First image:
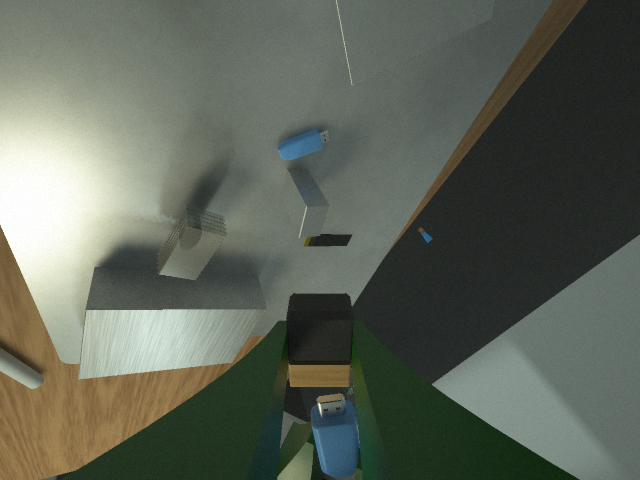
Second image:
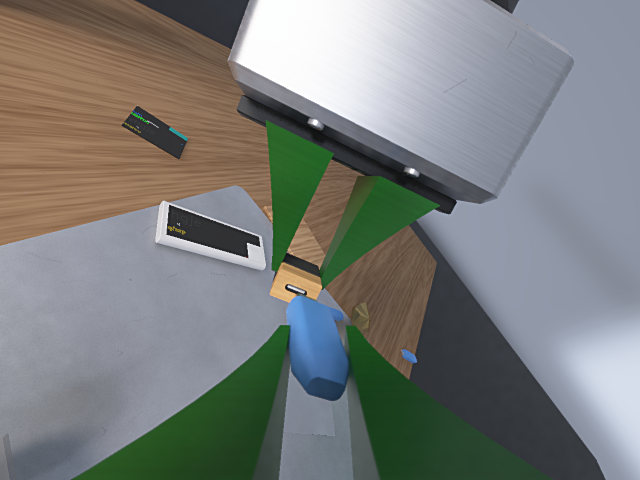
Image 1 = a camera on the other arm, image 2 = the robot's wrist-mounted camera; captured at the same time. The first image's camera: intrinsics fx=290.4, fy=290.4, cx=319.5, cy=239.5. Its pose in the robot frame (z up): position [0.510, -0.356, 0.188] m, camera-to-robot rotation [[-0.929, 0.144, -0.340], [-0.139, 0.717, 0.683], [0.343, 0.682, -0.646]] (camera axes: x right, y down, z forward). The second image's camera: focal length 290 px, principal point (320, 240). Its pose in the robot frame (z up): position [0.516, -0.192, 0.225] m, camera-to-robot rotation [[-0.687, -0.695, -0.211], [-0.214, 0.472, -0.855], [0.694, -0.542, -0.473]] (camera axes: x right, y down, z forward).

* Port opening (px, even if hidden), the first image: (320, 371)
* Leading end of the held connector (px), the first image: (330, 398)
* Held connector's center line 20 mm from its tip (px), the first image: (337, 438)
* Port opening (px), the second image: (296, 290)
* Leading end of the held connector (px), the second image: (306, 299)
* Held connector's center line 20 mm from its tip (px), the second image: (314, 337)
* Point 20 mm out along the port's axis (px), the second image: (294, 317)
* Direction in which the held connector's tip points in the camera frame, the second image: [-0.15, -0.32, 0.93]
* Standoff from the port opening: 8.7 mm
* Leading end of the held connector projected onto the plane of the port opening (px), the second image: (305, 289)
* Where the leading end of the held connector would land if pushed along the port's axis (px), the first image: (330, 376)

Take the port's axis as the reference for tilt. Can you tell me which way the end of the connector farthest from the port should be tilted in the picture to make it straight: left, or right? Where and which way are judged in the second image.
Left

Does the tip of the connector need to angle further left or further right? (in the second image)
Further right

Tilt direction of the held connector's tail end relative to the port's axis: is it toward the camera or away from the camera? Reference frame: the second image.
Away

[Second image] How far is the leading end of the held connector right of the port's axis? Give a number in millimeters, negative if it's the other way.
+3.6

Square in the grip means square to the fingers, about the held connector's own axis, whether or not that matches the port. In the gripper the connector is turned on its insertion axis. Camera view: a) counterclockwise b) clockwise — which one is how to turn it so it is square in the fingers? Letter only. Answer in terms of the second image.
a
